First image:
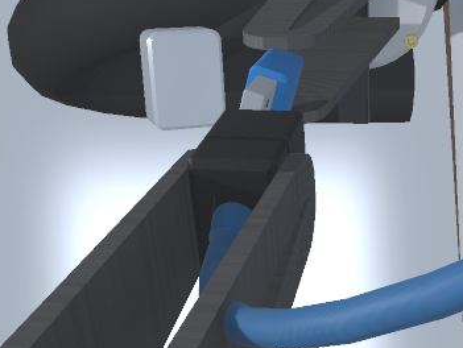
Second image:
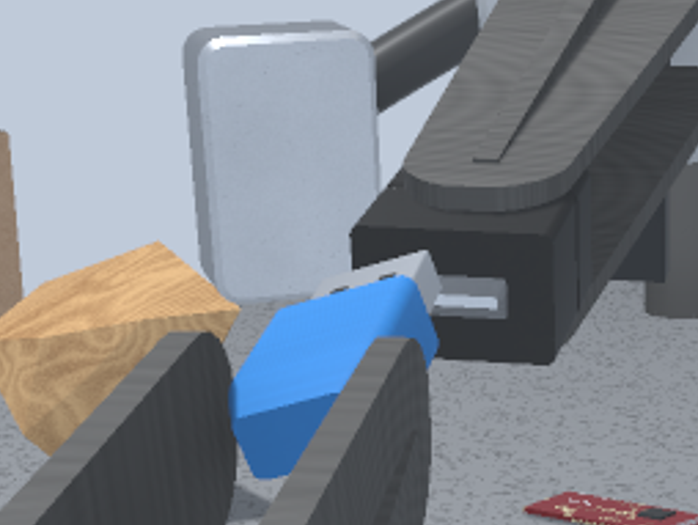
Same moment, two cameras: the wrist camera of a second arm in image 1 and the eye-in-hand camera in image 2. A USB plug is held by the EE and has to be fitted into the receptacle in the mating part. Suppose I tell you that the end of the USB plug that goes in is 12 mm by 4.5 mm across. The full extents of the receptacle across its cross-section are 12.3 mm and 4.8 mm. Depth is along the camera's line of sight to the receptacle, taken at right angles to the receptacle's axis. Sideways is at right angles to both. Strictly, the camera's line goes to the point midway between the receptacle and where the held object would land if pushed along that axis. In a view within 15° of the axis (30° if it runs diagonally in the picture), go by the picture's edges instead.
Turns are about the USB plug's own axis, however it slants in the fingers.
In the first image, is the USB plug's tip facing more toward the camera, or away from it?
Toward
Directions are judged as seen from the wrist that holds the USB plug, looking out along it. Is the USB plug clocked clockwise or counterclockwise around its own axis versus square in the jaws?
Counterclockwise
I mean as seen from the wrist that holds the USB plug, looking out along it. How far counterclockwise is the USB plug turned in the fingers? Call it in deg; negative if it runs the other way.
17
